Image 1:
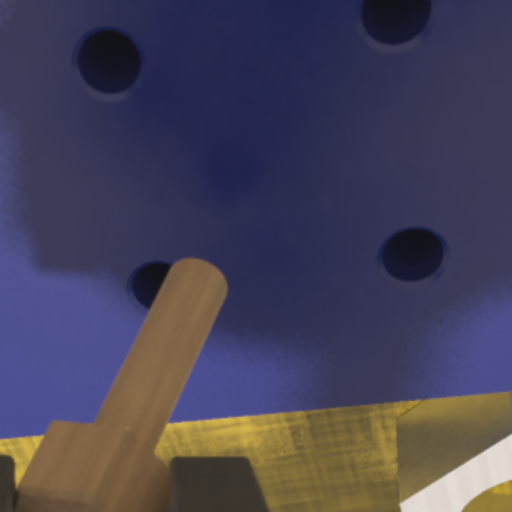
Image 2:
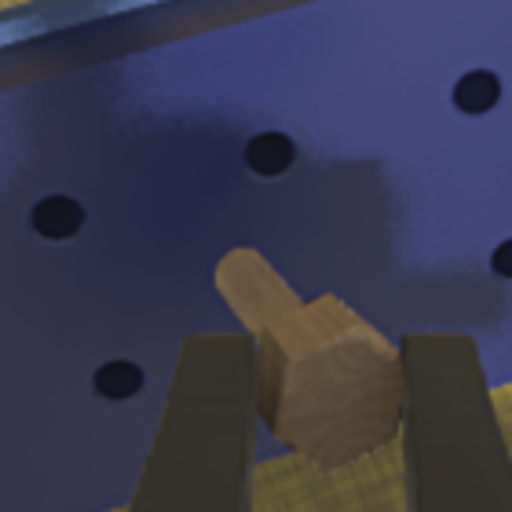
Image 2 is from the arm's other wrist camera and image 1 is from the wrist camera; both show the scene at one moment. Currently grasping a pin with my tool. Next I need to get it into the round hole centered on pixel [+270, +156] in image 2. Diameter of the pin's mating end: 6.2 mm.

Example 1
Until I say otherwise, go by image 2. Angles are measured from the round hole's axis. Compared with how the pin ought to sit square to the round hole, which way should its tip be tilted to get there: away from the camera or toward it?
Toward it
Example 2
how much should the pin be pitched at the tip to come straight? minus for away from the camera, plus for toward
+11°
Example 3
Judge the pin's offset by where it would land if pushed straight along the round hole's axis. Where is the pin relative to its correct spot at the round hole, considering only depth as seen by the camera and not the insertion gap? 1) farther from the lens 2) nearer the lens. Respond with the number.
1
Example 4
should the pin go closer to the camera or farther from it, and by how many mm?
closer to the camera, 8.0 mm
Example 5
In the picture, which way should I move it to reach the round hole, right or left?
right
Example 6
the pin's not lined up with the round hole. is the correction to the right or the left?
to the right
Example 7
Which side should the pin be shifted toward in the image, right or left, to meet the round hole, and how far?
Right, 6.0 mm
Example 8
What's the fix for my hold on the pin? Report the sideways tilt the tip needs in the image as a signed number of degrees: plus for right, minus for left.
14°
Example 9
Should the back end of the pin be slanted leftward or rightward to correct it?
It should be slanted leftward.
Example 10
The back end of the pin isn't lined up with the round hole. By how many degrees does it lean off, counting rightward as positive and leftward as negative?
+14°
